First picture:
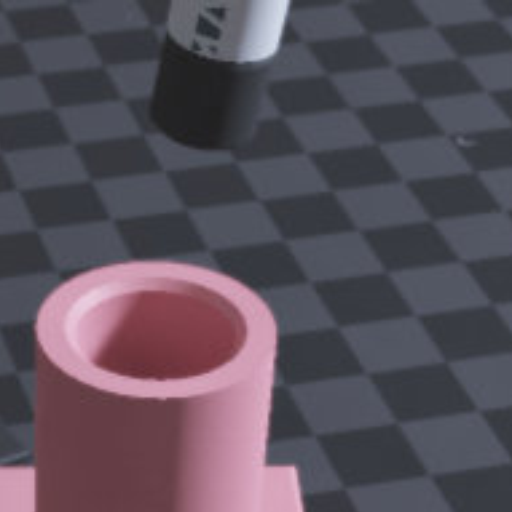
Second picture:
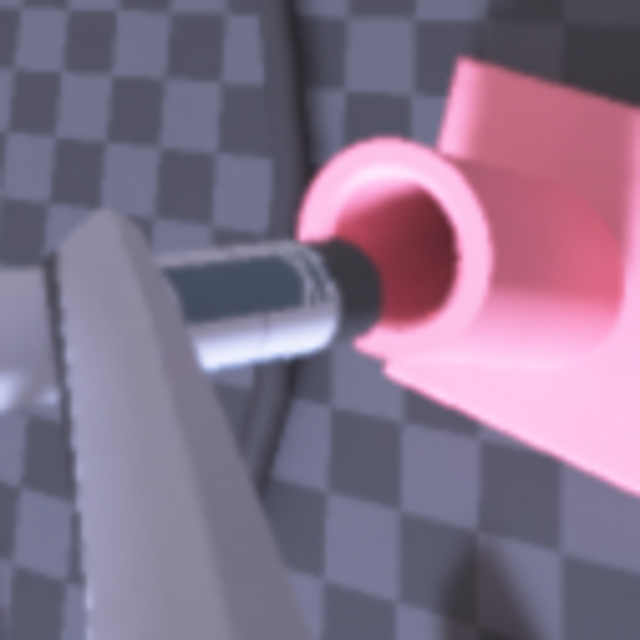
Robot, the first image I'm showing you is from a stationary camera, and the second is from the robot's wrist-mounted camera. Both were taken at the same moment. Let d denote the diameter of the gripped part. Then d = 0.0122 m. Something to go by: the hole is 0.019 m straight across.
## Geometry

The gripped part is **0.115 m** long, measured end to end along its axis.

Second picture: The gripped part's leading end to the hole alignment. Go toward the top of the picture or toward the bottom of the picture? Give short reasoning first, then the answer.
Leading end at (344, 288), hole at (390, 247)
Gap along the axis ≈ 22.4 mm
Pushed straight in, it lands at (428, 298)
Its miss has a component of 46.1 px toward the bottom of the picture
Scale that way ≈ 7.91 px/mm
Offset = 46.1 / 7.91 = 5.8 mm
So: up
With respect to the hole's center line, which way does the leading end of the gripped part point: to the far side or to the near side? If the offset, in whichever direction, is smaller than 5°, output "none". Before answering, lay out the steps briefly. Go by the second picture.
If it were straight, the gripped part would be seen about 29° from end-on
It's seen about 32° from end-on
Its rear end leans 32 - 29 = 3° to the far side, so its leading end points to the near side
So: none
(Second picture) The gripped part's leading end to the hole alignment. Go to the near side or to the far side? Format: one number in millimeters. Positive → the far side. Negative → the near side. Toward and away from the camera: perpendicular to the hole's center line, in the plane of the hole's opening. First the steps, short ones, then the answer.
The second picture: leading end at (344, 288), hole at (390, 247)
The first picture: leading end at (200, 127), hole at (156, 327)
Let g be the gap along the axis, d the offset away from the second picture's camera, and s the offset downward in the second picture
s ≈ 5.8 mm
In the second picture it looks 5.2 mm out along the axis: 0.46 g + 0.89 d - 0.02 s = 5.2
In the first picture it looks 22.5 mm out along the axis: 0.83 g - 0.54 d + 0.18 s = 22.5
Solving: g = 22.3 mm, d = -5.5 mm
So: 5.5
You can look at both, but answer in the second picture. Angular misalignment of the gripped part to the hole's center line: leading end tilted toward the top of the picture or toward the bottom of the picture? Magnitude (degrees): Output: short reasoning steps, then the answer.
Leading end at (344, 288)
50 mm back along its center line: (84, 327)
If it were straight, that would be at (102, 258)
The difference has a component of 71.7 px toward the bottom of the picture
At about 10.48 px/mm, that's 71.7 / 10.48 = 6.8 mm
Its rear end leans asin(6.8 / 50) = 8° that way, so its leading end points toward the top of the picture
So: 8° up
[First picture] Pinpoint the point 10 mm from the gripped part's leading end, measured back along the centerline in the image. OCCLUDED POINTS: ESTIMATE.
(219, 46)
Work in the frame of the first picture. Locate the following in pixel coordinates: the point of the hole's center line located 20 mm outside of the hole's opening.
(164, 177)
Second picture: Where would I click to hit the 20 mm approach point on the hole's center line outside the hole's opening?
(316, 234)
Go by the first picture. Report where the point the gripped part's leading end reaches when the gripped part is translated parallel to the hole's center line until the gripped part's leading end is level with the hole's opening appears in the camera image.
(189, 294)
